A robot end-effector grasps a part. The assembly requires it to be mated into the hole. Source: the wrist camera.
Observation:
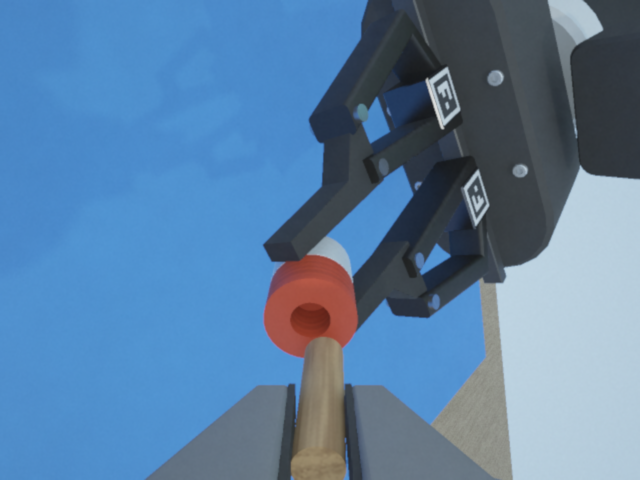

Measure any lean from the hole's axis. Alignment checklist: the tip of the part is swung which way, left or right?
right
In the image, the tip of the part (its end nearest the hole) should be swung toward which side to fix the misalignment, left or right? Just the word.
left
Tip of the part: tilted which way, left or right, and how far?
2° to the right
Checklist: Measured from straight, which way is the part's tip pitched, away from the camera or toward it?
The tip is pitched 6° away from the camera.
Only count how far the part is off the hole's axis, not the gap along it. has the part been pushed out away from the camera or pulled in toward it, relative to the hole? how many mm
pushed out away from the camera, 6.8 mm
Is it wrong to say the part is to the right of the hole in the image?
No
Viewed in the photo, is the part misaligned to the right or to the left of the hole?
Right
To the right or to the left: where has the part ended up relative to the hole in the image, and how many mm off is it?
To the right, 3.0 mm
